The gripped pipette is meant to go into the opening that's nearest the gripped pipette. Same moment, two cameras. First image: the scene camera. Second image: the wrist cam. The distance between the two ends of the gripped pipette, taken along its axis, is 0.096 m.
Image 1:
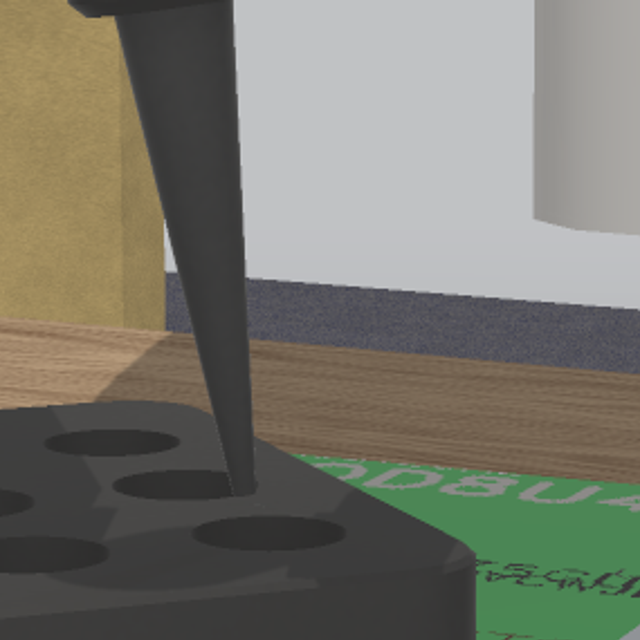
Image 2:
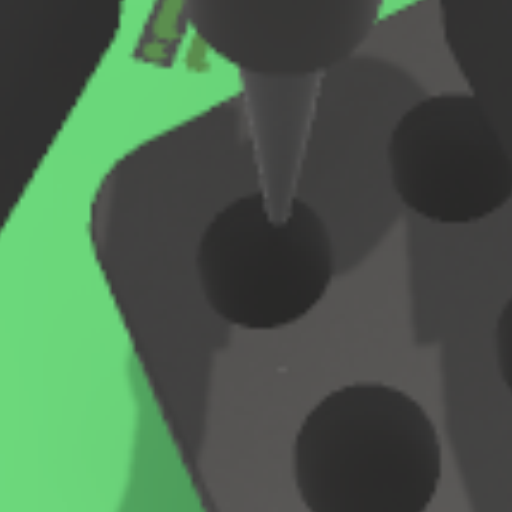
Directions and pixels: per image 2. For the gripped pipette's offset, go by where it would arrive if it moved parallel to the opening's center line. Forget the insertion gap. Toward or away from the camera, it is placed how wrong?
Too far away from the camera
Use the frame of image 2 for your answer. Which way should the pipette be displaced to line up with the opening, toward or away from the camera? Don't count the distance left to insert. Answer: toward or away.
toward
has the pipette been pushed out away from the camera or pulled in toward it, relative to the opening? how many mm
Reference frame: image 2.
pushed out away from the camera, 2 mm
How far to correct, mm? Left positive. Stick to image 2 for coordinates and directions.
2 mm
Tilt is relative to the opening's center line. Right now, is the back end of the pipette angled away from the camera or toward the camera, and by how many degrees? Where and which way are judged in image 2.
Toward the camera, 2.4 degrees
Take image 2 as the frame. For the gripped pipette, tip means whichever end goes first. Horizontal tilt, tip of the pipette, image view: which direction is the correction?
Right
